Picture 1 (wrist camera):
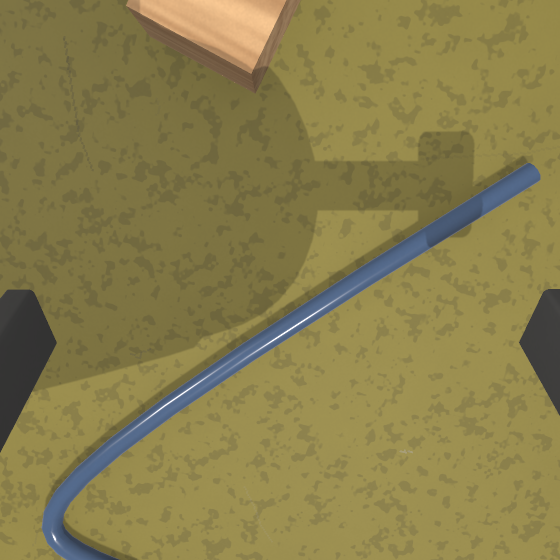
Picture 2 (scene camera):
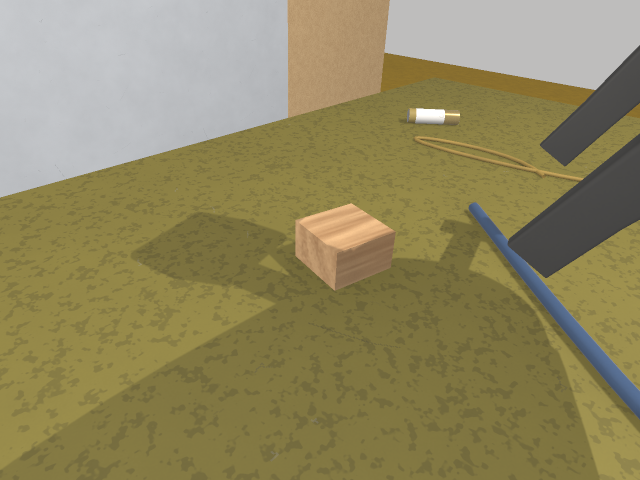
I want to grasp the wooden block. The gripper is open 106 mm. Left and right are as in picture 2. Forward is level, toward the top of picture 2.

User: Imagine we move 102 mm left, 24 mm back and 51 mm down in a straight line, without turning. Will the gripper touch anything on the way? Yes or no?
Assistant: Yes
